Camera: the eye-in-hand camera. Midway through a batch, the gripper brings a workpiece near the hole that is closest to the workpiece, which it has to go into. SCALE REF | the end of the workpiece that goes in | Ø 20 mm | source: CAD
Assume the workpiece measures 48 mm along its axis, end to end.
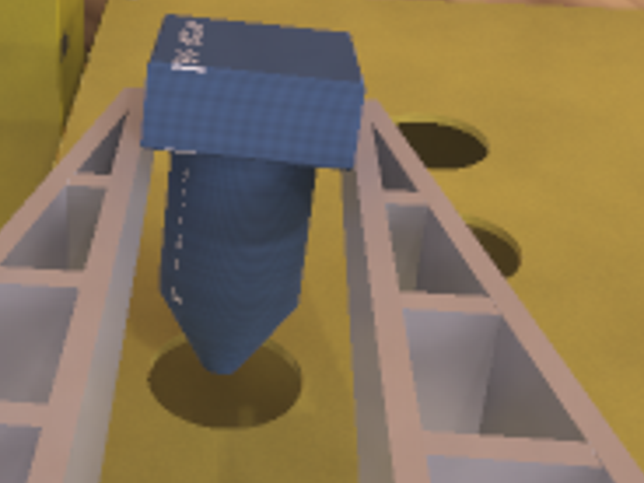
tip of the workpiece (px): (220,364)
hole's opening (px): (224,375)
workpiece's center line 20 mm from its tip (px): (234,238)
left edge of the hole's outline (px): (147,370)
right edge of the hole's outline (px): (302,380)
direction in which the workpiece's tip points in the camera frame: [-0.08, 0.94, 0.33]
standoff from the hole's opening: 1.6 mm
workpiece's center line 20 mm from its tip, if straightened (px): (225,250)
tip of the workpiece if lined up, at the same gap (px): (225,366)

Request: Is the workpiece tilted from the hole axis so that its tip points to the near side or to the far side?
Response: near side

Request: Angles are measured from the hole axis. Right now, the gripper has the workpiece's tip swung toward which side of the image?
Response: Left

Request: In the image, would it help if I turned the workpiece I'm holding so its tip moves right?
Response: Yes
